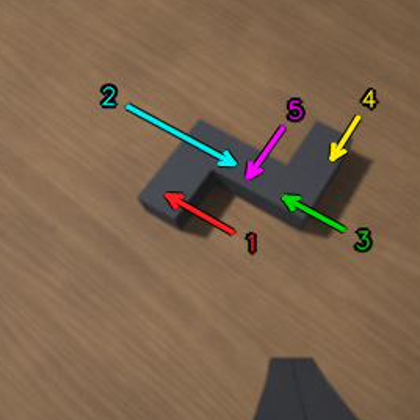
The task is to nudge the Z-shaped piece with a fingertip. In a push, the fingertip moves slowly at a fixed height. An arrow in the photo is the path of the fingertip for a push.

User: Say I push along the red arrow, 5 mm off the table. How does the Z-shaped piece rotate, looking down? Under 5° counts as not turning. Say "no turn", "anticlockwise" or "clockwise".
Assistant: clockwise
